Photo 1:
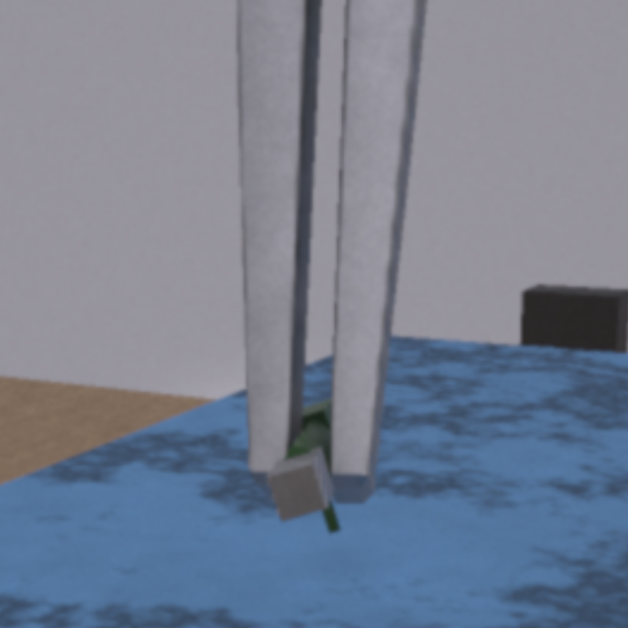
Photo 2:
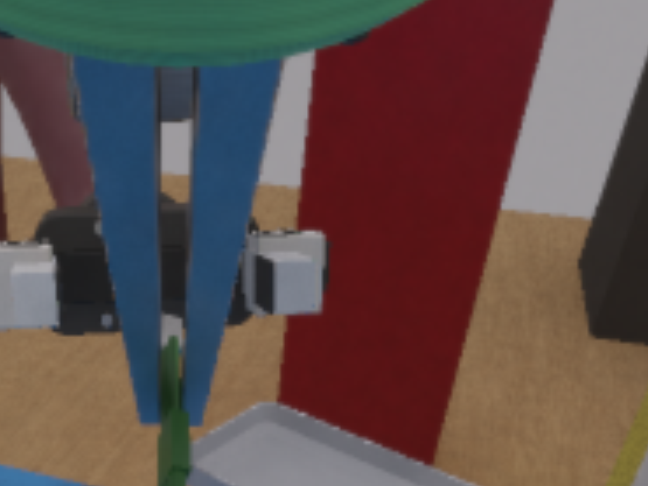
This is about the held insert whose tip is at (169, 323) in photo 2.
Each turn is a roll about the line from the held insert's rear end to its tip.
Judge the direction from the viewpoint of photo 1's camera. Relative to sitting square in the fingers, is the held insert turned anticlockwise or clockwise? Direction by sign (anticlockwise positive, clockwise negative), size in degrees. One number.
18

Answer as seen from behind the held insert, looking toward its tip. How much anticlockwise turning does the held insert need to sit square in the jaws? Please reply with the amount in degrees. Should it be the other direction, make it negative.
18
